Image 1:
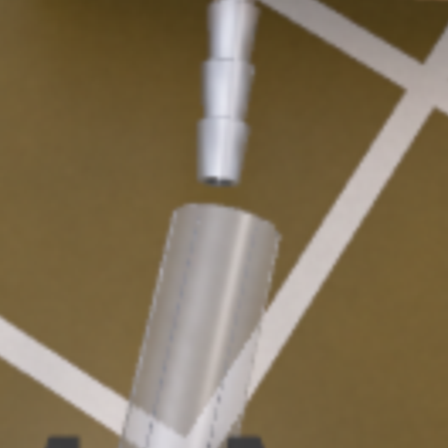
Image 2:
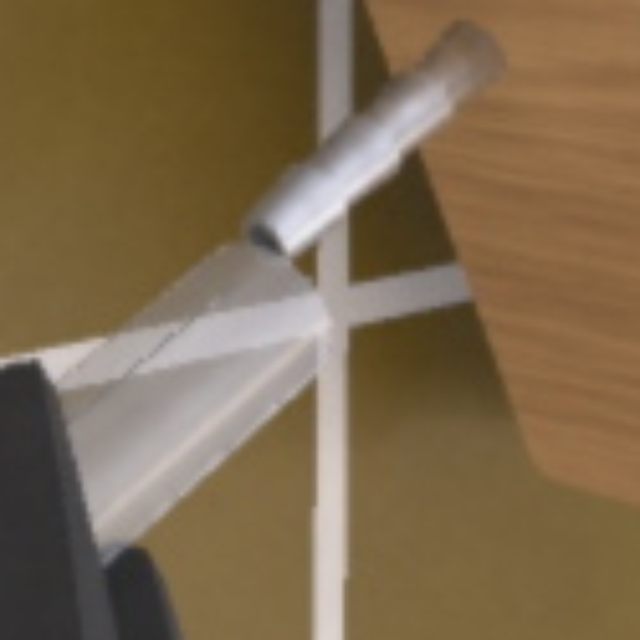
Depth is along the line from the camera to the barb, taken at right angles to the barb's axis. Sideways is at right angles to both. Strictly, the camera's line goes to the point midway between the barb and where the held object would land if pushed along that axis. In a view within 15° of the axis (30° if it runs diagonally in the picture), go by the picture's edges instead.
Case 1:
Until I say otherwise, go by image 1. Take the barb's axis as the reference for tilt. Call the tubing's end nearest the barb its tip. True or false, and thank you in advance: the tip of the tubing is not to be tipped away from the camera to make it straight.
True

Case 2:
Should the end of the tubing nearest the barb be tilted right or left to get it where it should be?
left

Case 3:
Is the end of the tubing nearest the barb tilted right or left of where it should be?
right

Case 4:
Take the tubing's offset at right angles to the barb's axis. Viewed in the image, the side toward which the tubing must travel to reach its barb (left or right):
Left

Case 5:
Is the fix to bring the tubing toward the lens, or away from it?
Away from the lens, 4.9 mm.

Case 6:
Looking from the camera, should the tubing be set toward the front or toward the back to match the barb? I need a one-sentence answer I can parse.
It should be set toward the back.

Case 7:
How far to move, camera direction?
4.9 mm away from the camera.
